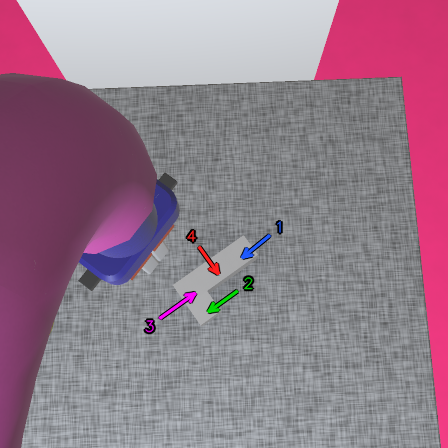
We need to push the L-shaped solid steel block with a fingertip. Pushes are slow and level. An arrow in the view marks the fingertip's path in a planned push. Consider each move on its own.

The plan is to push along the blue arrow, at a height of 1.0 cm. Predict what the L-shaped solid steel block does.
It slides along with almost no turn.

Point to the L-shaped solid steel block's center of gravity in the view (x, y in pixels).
(213, 279)

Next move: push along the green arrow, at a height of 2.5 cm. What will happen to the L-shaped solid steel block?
It slides, and turns clockwise by about 20° (seen from above).
